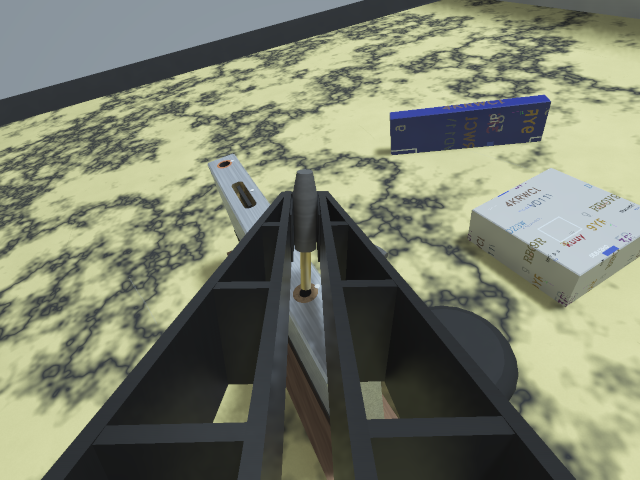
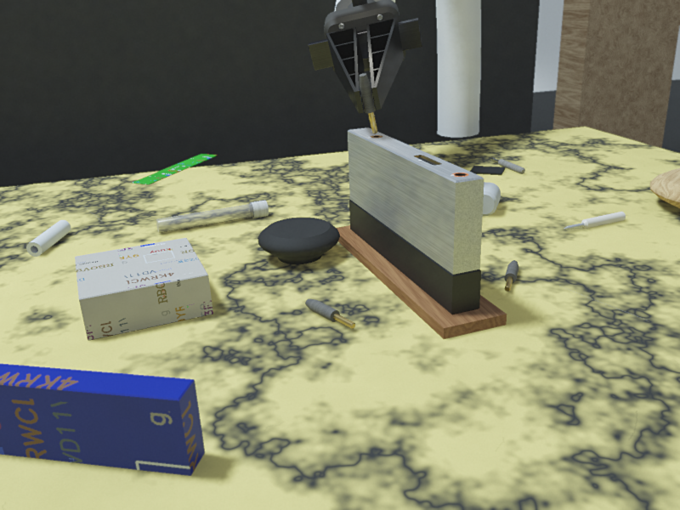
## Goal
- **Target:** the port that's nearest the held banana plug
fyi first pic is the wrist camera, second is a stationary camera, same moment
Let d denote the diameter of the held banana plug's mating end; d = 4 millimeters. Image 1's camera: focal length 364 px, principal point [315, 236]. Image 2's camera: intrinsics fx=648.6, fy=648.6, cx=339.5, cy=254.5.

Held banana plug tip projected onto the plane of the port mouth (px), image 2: [375, 136]
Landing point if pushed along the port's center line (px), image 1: [307, 292]
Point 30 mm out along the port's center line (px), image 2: [375, 95]
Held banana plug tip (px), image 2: [375, 133]

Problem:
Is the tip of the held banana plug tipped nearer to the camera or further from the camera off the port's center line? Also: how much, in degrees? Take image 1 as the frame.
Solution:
11° nearer

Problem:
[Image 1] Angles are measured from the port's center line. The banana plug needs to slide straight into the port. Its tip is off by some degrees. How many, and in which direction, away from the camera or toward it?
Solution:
11 degrees, toward the camera.
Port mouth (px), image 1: [305, 292]
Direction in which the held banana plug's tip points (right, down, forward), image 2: [0.22, 0.80, 0.56]
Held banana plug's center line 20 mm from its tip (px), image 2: [369, 108]
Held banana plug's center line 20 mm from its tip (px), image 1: [305, 242]
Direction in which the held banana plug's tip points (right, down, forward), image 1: [0.00, 0.88, 0.47]

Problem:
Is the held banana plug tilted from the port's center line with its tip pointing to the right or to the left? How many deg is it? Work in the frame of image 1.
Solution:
12° left

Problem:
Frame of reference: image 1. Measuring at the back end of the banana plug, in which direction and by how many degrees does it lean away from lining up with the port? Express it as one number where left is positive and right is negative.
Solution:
-12°
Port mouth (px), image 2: [376, 136]
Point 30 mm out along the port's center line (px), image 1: [288, 234]
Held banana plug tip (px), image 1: [305, 288]
